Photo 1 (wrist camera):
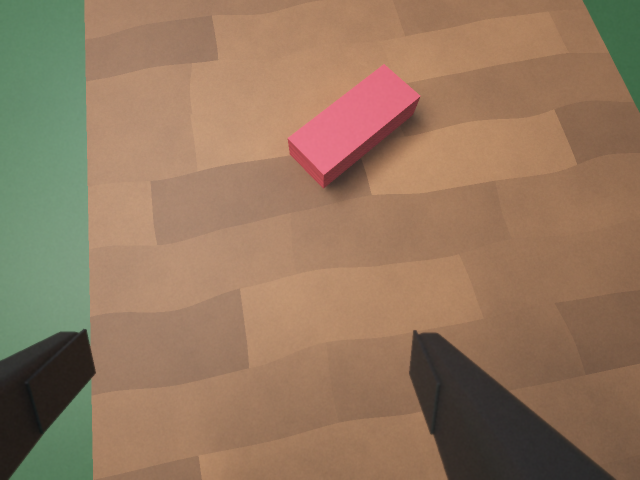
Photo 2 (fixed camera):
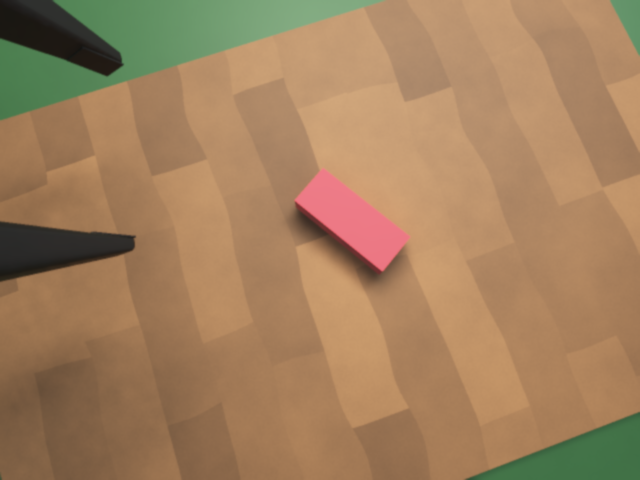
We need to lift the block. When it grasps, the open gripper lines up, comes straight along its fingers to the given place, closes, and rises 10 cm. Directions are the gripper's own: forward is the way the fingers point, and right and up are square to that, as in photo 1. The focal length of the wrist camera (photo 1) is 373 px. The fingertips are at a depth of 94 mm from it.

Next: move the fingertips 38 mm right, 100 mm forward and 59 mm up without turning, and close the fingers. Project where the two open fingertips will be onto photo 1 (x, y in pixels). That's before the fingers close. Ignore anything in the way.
(278, 109) and (453, 110)

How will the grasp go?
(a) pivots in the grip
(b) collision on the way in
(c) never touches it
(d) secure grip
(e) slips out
e

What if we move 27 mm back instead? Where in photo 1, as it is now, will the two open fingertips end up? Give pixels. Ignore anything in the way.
(6, 439) and (445, 439)

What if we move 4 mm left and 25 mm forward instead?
(125, 303) and (379, 304)

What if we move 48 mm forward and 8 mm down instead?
(168, 293) and (379, 294)
